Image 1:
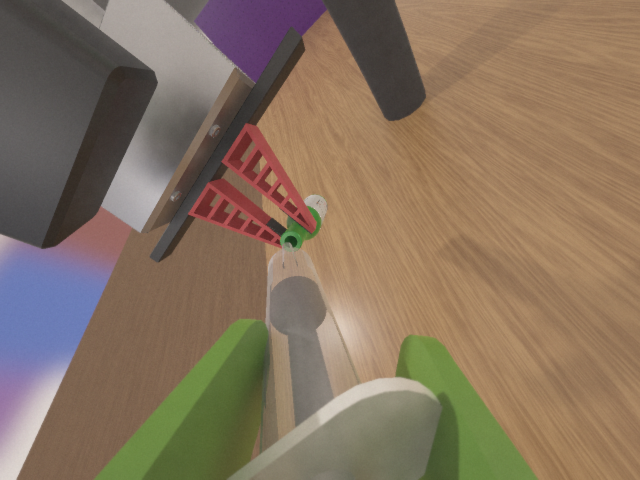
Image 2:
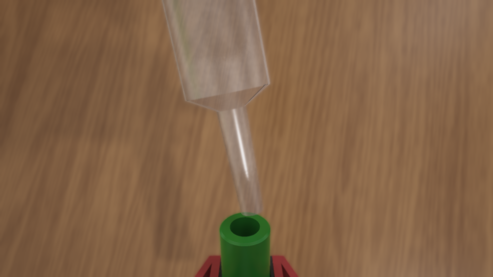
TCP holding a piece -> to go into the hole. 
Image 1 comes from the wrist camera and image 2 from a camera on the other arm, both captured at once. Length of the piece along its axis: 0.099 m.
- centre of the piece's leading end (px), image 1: (287, 246)
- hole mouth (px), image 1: (290, 241)
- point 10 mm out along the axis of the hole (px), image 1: (285, 249)
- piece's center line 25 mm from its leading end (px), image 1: (291, 270)
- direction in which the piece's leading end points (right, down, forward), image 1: [-0.17, -0.31, 0.93]
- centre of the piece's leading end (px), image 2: (252, 210)
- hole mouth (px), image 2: (244, 226)
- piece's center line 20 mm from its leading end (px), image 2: (231, 110)
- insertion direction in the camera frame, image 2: [0.02, 0.92, 0.39]
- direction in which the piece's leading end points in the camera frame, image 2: [0.19, 0.97, 0.17]
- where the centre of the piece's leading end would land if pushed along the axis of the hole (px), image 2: (252, 226)
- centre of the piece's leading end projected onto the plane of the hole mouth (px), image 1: (288, 244)
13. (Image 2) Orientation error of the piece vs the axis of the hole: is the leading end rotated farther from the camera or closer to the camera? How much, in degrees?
13° closer
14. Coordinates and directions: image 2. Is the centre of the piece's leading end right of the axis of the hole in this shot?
yes
